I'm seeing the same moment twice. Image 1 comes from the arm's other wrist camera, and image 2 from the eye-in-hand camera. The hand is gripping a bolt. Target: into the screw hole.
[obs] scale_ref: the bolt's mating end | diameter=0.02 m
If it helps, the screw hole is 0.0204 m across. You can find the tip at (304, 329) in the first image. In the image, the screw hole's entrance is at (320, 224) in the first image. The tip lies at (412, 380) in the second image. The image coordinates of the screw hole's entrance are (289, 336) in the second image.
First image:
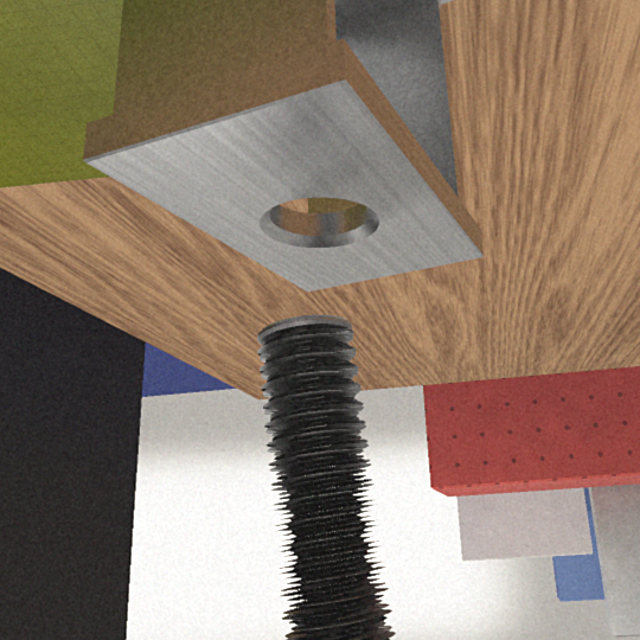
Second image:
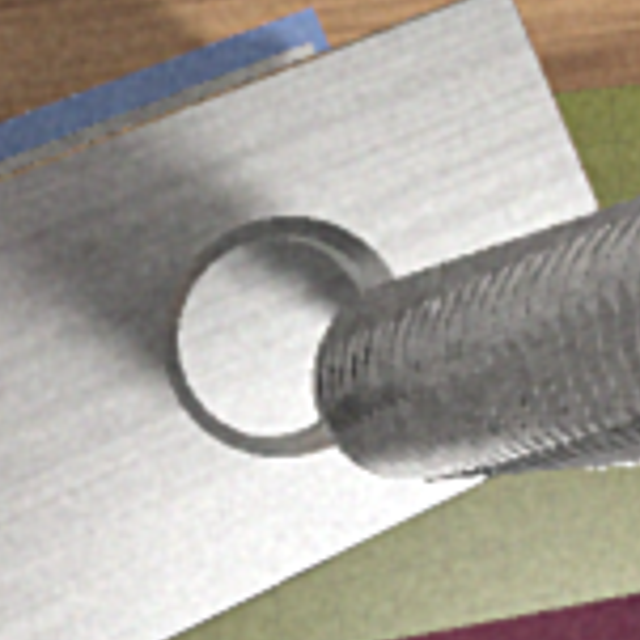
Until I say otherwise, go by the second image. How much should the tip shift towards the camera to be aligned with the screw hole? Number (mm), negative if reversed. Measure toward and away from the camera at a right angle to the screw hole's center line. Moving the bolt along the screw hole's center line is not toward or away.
6.6
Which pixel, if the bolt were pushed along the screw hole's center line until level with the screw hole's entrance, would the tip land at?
(350, 374)
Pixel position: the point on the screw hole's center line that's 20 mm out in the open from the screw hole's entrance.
(345, 339)
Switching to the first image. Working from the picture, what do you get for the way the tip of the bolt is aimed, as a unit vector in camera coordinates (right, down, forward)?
[-0.15, -0.93, 0.33]
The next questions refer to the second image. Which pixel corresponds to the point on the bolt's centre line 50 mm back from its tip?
(607, 339)
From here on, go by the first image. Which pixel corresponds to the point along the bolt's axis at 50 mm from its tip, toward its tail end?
(335, 595)
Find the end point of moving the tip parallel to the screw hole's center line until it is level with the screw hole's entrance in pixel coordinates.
(303, 237)
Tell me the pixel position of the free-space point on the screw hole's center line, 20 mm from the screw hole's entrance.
(322, 317)
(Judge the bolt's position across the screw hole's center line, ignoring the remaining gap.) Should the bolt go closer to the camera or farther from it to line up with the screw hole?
Closer
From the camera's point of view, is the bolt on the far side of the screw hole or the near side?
The far side
